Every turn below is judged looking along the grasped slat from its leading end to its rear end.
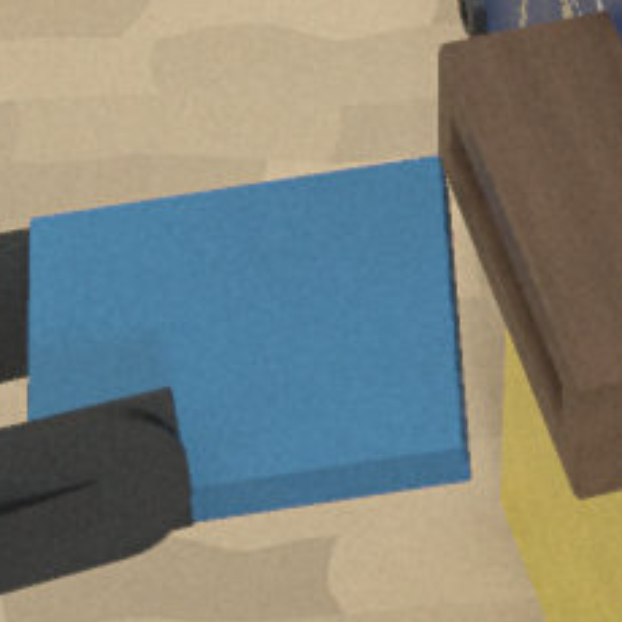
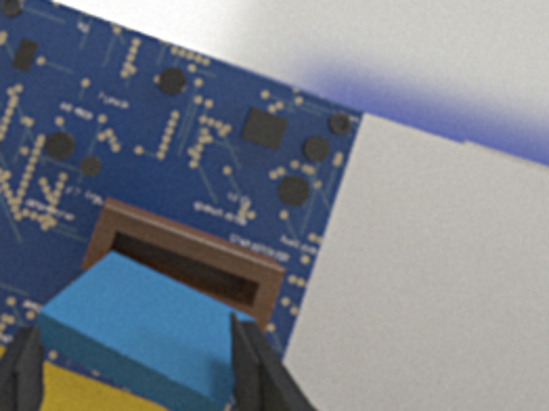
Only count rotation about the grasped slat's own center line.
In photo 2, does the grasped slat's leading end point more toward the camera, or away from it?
away
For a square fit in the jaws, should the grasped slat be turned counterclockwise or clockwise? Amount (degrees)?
clockwise, 22 deg
